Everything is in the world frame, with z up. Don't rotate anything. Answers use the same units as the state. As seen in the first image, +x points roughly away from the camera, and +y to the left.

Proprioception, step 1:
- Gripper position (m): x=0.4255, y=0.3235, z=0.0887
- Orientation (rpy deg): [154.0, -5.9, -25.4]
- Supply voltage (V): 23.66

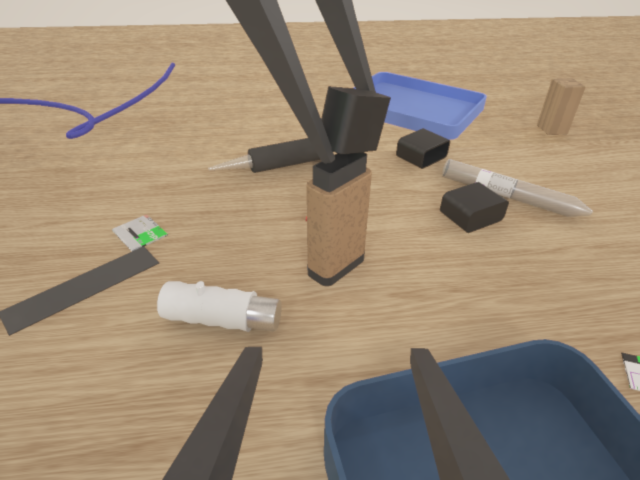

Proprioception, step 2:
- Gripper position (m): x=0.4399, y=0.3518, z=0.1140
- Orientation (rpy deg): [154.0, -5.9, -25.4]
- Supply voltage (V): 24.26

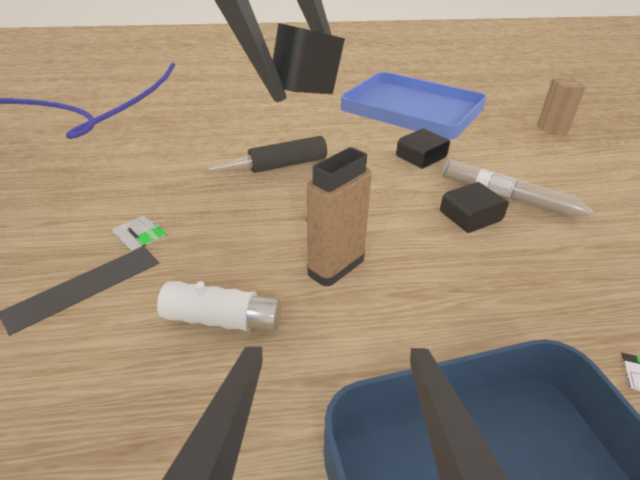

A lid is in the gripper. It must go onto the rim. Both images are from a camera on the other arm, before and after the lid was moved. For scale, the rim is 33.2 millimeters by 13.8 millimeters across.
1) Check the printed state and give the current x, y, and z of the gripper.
x=0.4399, y=0.3518, z=0.1140

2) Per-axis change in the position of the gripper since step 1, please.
x=0.0144, y=0.0283, z=0.0253

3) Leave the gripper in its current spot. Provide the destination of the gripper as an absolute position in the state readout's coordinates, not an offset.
x=0.4399, y=0.3518, z=0.1140
